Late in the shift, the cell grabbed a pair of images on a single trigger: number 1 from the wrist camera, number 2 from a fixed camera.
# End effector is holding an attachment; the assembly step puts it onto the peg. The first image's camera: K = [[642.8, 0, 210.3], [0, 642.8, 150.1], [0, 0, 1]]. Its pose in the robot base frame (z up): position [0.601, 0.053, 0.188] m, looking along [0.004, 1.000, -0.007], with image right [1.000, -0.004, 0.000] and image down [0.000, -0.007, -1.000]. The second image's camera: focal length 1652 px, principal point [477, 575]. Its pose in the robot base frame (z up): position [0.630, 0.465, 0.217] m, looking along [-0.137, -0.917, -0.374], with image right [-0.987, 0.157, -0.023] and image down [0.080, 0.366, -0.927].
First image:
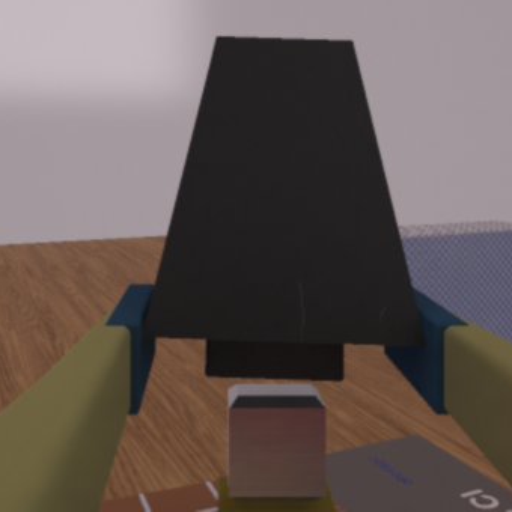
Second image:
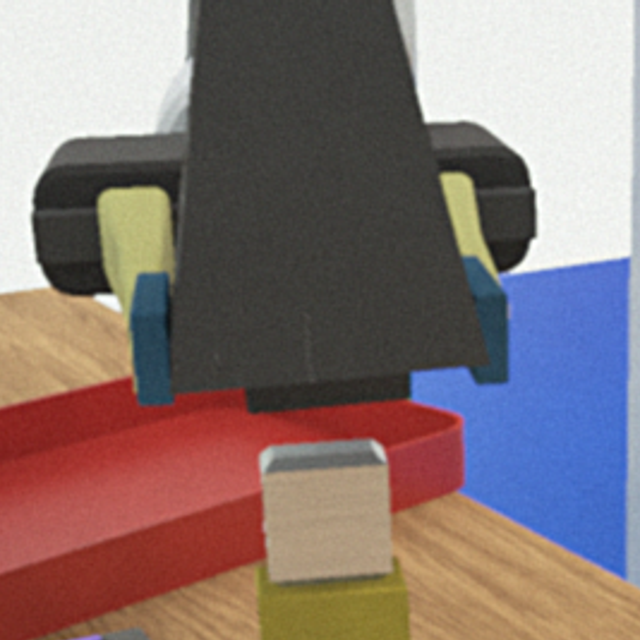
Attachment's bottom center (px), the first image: [270, 368]
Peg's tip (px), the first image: [274, 389]
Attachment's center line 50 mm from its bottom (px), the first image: [276, 133]
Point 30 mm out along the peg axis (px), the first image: [275, 256]
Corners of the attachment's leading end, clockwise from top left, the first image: [205, 357], [328, 361], [345, 382], [204, 377]
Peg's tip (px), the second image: [322, 448]
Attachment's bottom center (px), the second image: [326, 389]
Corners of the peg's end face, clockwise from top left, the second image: [270, 446], [370, 439], [374, 450], [272, 457]
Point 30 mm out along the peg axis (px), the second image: [311, 271]
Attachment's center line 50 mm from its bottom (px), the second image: [300, 93]
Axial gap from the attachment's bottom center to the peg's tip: 7.8 mm
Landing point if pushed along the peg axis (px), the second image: [329, 432]
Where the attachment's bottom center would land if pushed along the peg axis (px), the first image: [270, 405]
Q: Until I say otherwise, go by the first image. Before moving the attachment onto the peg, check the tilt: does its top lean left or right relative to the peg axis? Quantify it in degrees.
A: Right, 1°
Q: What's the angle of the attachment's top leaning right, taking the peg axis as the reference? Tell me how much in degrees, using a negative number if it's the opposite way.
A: +1
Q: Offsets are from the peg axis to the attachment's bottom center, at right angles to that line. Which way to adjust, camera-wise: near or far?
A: Far.
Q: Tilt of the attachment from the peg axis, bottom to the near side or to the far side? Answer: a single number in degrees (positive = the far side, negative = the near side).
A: -6
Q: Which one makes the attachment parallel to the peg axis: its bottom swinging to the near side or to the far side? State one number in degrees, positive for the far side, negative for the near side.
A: +6
